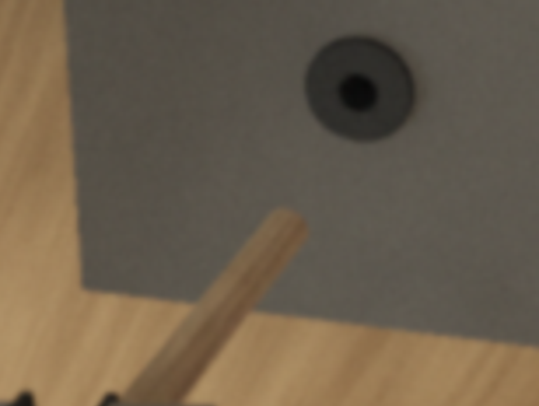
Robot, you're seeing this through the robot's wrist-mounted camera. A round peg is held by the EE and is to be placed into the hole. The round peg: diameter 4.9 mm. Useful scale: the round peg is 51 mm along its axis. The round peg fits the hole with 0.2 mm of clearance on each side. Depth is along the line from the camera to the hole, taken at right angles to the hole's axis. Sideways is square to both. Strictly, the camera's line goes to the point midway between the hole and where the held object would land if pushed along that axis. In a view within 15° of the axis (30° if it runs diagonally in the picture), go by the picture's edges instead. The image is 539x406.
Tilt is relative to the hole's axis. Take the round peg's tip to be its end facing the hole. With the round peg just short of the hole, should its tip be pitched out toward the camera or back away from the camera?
Back away from the camera
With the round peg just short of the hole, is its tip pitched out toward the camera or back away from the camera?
Out toward the camera
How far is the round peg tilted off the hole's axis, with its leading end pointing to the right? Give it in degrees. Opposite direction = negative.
7
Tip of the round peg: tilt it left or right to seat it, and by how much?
Left by 7°
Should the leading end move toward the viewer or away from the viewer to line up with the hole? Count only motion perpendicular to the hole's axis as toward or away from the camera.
Toward
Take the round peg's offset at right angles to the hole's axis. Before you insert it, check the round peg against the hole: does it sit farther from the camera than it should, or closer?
Farther
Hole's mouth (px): [358, 92]
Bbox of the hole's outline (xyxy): [338, 73, 378, 111]
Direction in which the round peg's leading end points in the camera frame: [0.24, -0.56, 0.79]
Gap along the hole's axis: 23.1 mm
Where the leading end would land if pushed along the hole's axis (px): [333, 144]
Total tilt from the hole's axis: 15°
